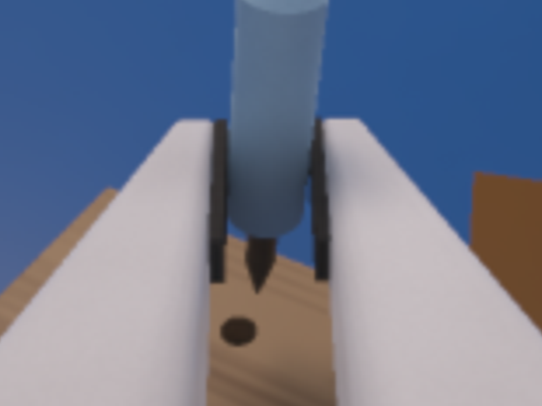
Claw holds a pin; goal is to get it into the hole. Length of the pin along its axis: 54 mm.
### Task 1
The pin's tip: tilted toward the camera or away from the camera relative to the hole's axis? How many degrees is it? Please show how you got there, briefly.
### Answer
If it were straight, the pin would be seen about 42° from end-on
It's seen about 42° from end-on
Its back end leans 42 - 42 = 0°
Answer: 0 degrees
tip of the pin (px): [257, 292]
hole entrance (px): [238, 331]
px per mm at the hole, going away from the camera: 5.2
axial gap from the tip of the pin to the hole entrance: 8.7 mm
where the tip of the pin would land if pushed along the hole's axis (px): [256, 331]
